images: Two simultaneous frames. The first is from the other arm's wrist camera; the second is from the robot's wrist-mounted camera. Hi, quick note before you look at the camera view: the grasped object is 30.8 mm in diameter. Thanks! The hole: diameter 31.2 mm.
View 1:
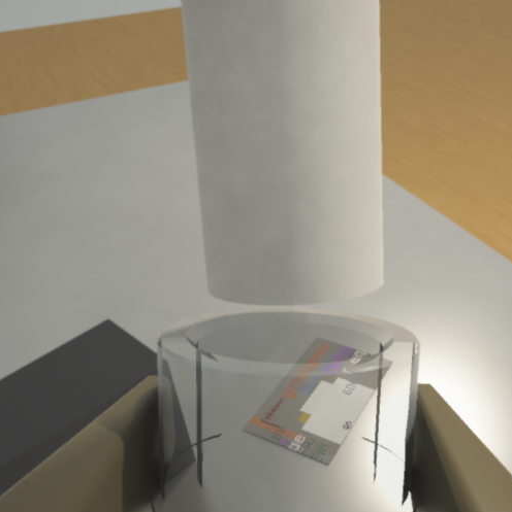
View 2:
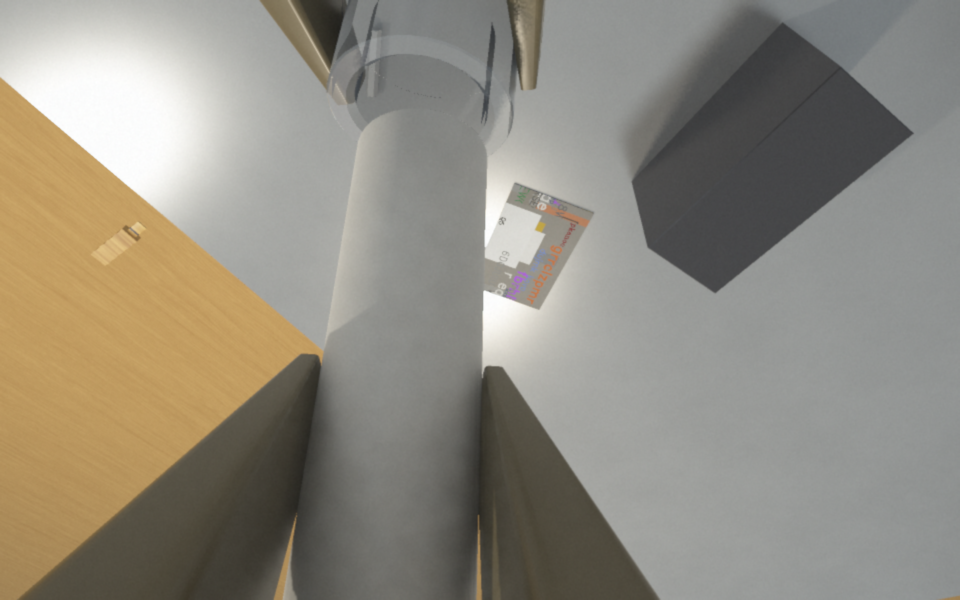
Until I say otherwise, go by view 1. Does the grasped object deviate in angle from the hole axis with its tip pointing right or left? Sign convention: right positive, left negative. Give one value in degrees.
4
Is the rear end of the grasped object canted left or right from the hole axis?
Left
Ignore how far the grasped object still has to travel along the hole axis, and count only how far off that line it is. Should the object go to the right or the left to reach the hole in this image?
The left
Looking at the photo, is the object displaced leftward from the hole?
No
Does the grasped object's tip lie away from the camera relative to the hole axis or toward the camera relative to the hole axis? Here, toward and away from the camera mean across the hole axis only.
Away
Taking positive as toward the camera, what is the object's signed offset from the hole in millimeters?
-6.7 mm
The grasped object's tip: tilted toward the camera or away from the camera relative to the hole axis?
Away
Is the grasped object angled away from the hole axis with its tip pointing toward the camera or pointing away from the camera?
Away
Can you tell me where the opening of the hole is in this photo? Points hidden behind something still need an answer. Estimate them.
x=291, y=333
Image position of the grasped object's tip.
x=296, y=283
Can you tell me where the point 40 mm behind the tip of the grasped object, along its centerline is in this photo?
x=283, y=39
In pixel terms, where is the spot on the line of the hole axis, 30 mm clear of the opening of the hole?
x=296, y=150
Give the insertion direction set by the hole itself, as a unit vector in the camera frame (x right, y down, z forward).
[-0.04, 0.98, 0.20]
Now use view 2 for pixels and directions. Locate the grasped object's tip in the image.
x=422, y=157
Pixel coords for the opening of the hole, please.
x=420, y=113
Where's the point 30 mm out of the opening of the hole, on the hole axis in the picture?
x=402, y=223
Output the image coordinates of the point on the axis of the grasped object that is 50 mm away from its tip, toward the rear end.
x=404, y=351
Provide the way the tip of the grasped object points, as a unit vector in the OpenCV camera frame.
[0.03, -0.88, 0.47]
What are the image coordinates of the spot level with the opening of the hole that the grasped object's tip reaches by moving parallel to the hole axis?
x=426, y=132
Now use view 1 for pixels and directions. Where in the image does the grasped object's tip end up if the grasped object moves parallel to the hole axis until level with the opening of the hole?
x=295, y=324
